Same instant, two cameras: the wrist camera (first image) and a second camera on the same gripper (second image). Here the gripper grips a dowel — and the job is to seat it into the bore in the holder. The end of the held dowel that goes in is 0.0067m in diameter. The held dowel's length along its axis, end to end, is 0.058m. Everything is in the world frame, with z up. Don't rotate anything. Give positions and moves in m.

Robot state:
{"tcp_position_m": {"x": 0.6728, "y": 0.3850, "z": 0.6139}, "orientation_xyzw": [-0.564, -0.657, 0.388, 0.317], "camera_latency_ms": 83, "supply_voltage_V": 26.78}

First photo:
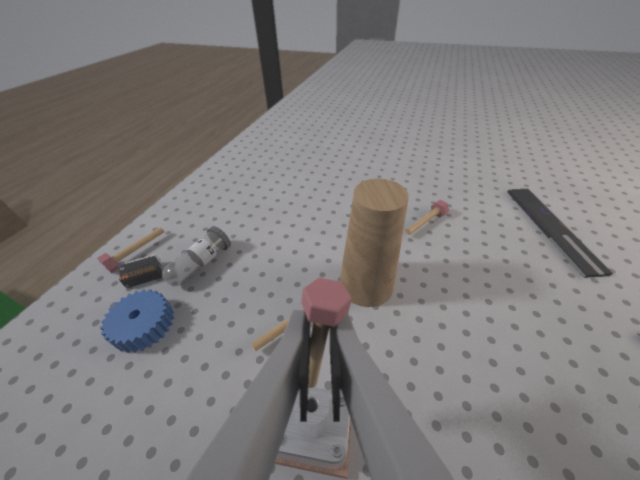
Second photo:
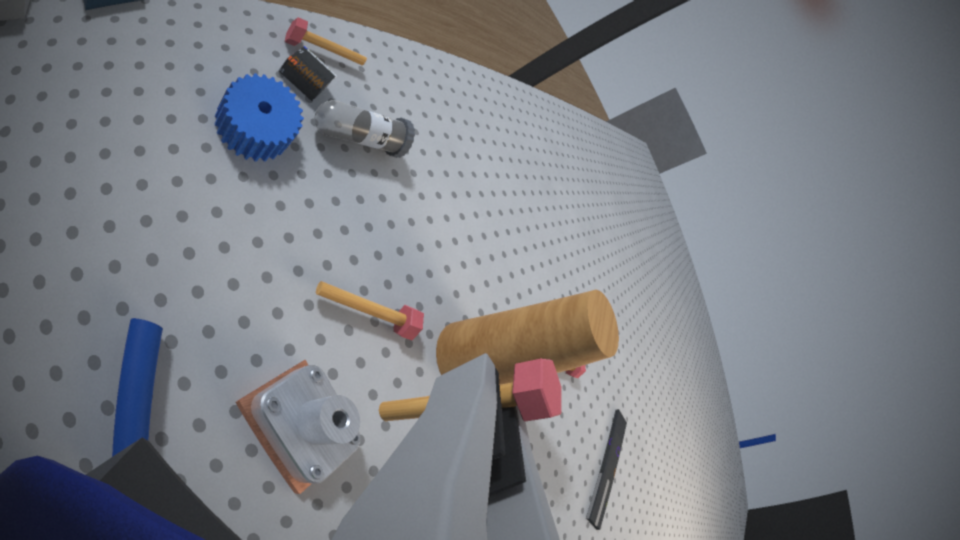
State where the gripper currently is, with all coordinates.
{"x": 0.6728, "y": 0.3850, "z": 0.6139}
